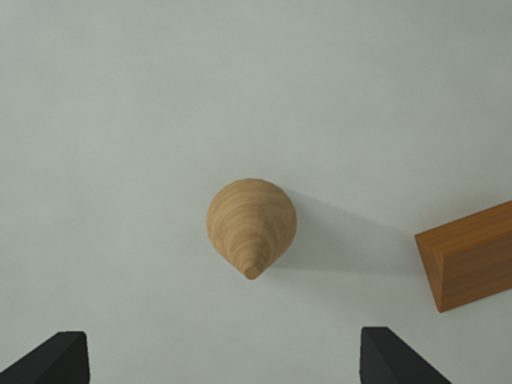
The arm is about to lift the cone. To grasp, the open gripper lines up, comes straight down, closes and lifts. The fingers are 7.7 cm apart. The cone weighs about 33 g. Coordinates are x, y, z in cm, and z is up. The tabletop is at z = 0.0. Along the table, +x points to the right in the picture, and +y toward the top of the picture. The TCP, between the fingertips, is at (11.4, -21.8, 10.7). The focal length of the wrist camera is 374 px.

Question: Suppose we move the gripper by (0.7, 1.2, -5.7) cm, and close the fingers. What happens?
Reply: It's held firmly, and lifts cleanly.

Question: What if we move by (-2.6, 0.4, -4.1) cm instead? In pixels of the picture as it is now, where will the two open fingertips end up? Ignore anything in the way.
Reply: (64, 282) and (263, 280)

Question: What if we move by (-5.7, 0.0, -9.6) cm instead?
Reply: (57, 248) and (202, 246)

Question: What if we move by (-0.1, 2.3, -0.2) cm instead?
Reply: (80, 275) and (358, 271)

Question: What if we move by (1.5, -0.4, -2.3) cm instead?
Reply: (162, 325) and (383, 321)

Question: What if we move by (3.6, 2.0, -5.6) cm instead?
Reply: (228, 232) and (410, 229)

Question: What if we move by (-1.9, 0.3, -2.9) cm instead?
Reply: (69, 300) and (284, 297)

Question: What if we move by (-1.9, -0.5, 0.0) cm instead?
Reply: (22, 371) and (293, 367)
